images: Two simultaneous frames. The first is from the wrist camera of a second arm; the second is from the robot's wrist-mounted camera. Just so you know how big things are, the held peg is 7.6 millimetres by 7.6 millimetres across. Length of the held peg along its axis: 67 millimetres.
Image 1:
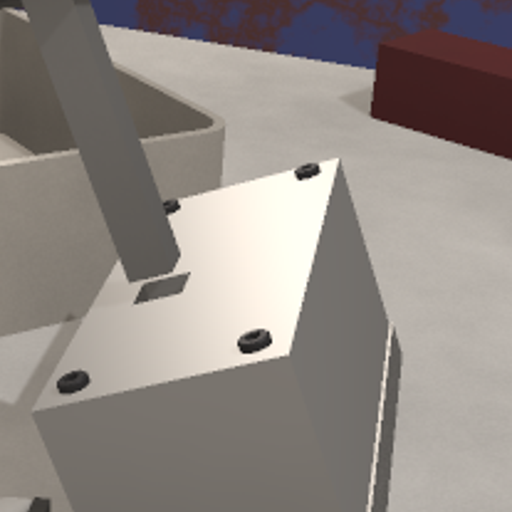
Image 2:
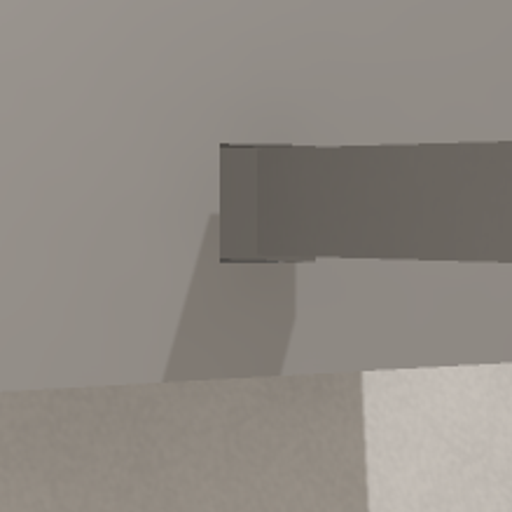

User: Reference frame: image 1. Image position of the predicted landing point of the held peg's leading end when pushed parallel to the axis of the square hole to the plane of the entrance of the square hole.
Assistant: [162, 288]

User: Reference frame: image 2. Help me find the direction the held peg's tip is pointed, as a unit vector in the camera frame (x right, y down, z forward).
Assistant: [-0.63, 0.00, 0.78]

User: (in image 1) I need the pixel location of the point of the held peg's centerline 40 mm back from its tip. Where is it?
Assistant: [68, 34]

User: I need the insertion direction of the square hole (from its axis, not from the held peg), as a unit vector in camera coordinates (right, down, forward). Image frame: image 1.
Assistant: [0.31, 0.87, 0.39]

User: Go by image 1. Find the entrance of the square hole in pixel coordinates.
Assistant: [162, 288]

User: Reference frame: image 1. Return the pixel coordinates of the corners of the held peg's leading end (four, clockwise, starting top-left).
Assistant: [138, 265], [181, 254], [172, 272], [128, 283]

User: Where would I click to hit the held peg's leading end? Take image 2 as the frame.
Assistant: [300, 201]

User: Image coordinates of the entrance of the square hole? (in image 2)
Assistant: [268, 203]

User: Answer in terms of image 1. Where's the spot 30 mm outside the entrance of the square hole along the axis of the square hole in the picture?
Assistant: [99, 118]

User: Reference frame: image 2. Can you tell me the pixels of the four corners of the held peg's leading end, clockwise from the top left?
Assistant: [257, 148], [341, 150], [341, 253], [257, 255]

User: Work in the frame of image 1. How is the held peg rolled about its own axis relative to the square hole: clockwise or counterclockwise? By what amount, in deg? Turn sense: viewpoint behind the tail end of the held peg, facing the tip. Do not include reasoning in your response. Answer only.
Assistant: 0.0°

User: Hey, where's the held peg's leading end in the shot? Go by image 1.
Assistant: [155, 268]

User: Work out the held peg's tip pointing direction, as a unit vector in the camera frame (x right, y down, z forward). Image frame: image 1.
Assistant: [0.31, 0.87, 0.39]

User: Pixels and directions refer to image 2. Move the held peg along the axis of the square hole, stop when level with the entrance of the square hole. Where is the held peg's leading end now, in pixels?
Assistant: [271, 201]
